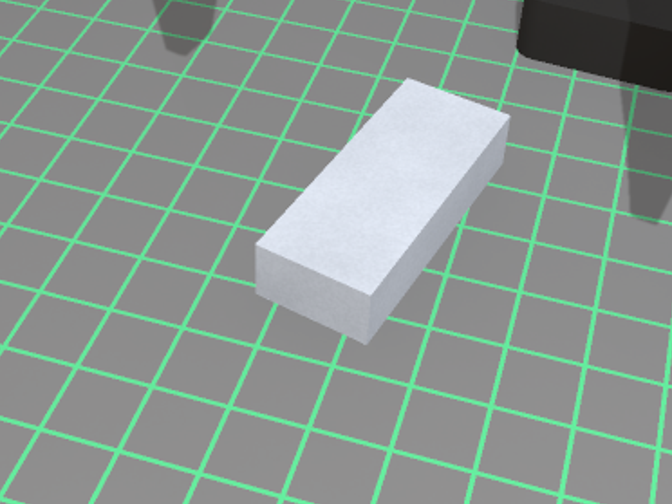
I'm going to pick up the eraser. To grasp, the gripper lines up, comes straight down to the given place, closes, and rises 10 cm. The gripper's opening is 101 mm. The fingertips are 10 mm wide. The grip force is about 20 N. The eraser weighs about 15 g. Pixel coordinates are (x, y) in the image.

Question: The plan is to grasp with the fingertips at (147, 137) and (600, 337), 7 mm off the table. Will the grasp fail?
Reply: No.
